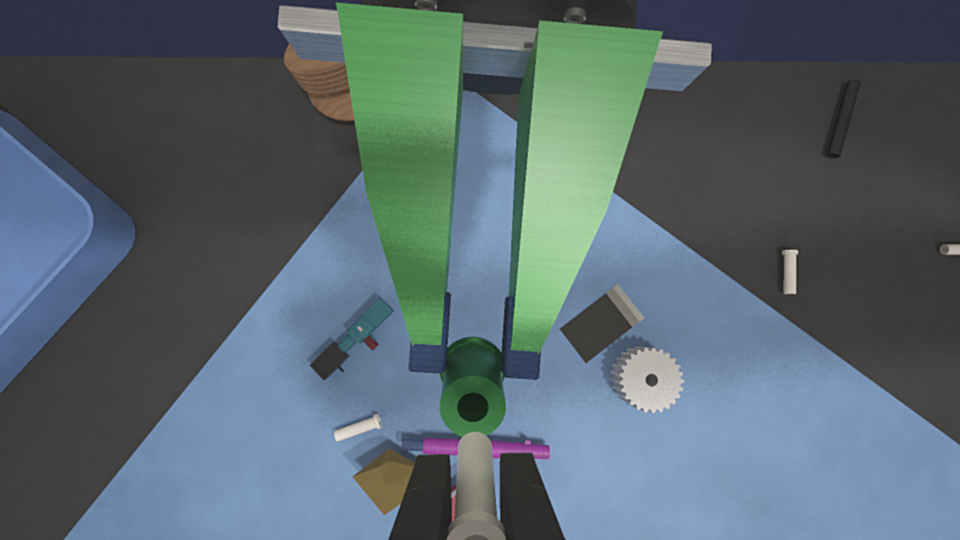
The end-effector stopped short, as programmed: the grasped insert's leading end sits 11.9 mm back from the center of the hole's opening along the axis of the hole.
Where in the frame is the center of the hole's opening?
(472, 407)

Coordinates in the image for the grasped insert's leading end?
(474, 447)

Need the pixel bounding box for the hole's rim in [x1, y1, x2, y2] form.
[457, 392, 488, 422]

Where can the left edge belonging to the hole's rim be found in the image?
(457, 407)

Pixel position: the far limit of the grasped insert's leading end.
(475, 462)

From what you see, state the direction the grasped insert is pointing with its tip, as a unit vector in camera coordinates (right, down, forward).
[-0.02, -0.18, 0.98]

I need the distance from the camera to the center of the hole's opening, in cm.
11.6 cm

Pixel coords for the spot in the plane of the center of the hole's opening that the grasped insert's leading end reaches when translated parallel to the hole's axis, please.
(474, 419)

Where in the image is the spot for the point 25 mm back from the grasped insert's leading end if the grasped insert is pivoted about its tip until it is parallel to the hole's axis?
(476, 533)

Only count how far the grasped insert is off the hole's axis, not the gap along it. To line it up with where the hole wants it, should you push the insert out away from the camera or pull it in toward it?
Pull in

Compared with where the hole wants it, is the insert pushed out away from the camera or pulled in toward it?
Pushed out
